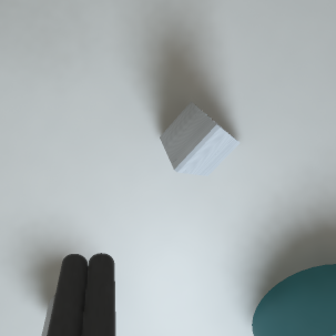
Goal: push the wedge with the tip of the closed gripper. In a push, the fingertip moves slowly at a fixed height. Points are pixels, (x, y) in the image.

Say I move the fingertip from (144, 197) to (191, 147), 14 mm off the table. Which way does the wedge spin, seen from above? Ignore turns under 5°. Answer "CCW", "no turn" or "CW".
no turn
